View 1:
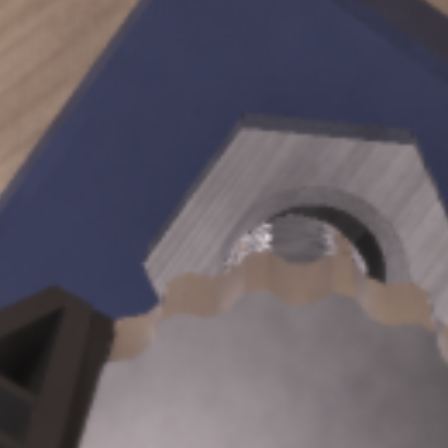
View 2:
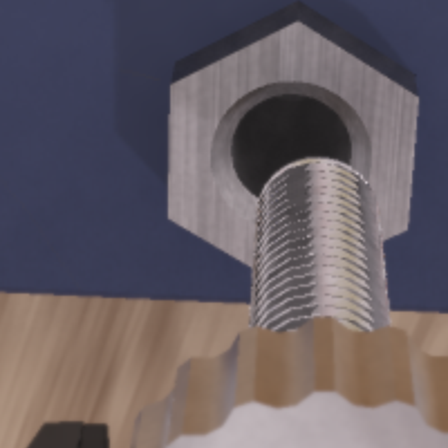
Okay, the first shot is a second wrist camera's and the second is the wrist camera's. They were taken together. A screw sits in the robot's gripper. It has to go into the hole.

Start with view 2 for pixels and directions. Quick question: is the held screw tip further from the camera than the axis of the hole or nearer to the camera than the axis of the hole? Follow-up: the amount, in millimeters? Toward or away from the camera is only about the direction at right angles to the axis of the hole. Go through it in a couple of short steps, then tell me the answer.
View 2: leading end at (317, 212), hole at (291, 158)
View 1: leading end at (294, 285), hole at (313, 281)
Let g be the gap along the axis, d the offset away from view 2's camera, and s the offset to the right in view 2
s ≈ 2.5 mm
In view 2 it looks 5.1 mm out along the axis: 0.35 g + 0.94 d - 0.02 s = 5.1
In view 1 it looks 0.4 mm out along the axis: 0.23 g - 0.82 d - 0.52 s = 0.4
Solving: g = 11.6 mm, d = 1.2 mm
So: Further, 1.2 mm

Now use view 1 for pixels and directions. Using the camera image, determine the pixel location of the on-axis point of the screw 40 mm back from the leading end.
(291, 425)

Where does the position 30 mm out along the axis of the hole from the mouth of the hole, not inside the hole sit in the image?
(312, 376)

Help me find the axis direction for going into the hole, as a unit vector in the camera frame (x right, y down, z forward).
[0.00, -0.20, 0.98]

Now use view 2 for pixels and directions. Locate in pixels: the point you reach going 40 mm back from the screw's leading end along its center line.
(321, 417)

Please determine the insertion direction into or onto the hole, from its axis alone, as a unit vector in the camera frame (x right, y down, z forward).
[-0.01, -0.44, 0.90]

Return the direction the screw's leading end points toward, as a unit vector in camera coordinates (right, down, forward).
[-0.01, -0.45, 0.89]

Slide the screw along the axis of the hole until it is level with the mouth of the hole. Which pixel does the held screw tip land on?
(316, 169)

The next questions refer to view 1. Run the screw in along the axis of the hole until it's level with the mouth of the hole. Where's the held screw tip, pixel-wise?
(295, 254)
